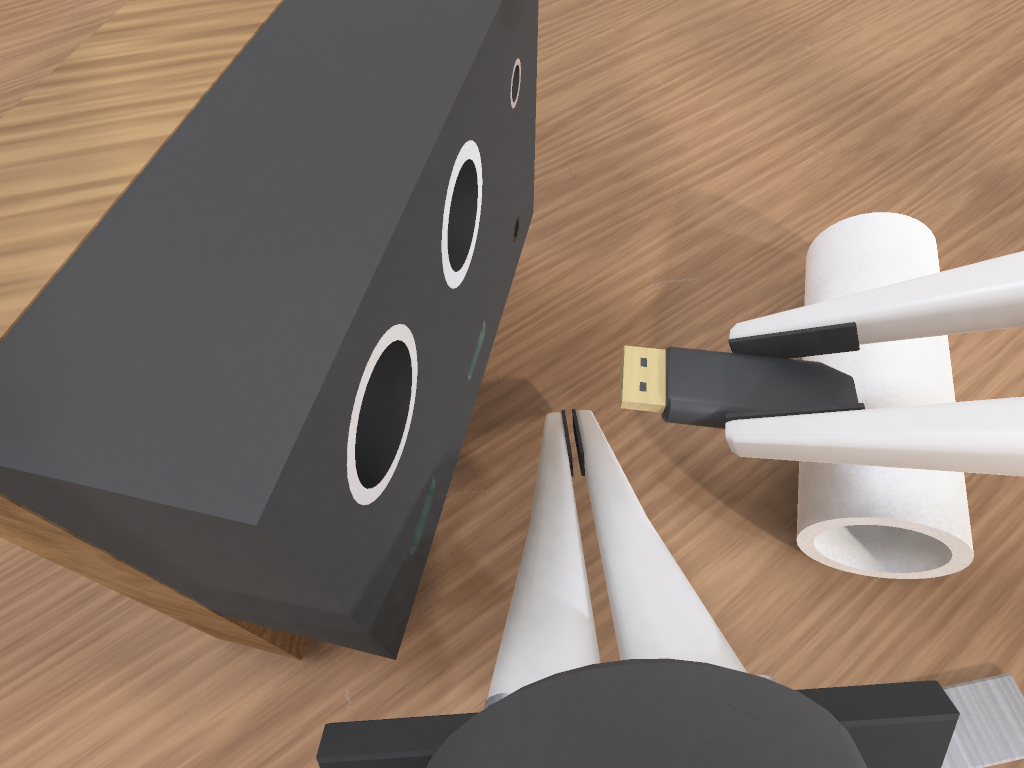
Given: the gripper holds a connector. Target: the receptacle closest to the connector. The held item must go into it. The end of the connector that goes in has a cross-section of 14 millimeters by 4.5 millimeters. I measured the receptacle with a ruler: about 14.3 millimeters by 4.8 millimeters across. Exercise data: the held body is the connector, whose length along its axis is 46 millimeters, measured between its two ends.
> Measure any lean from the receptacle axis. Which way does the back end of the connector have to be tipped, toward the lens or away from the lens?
Toward the lens
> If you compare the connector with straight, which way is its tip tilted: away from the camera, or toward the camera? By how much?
Toward the camera, 3 degrees
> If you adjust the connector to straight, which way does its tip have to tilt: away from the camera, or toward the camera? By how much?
Away from the camera, 3 degrees
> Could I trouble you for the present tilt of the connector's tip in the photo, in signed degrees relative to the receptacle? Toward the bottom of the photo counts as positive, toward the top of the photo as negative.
+4°
